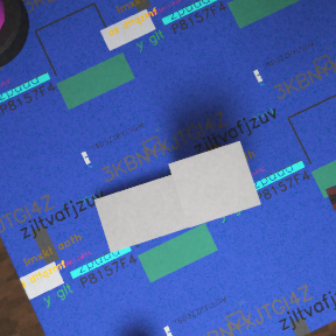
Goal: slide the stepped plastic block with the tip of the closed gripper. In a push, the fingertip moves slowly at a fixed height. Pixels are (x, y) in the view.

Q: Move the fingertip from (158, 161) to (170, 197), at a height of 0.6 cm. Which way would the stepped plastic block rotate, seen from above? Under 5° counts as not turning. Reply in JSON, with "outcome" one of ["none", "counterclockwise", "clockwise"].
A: {"outcome": "counterclockwise"}
